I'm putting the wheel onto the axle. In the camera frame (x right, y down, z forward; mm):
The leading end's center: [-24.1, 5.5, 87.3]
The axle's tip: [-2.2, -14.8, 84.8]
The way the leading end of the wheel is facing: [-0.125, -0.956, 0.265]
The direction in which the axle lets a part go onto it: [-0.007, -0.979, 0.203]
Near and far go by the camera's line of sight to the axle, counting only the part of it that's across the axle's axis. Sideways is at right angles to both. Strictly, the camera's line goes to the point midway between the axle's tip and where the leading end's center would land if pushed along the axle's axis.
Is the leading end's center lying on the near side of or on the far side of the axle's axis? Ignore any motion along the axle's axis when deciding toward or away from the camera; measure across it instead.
far side
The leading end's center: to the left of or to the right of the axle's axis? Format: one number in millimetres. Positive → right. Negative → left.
-20.8
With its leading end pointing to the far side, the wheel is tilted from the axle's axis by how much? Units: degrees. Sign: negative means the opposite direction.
5
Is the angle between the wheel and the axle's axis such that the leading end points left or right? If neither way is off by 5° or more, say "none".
left
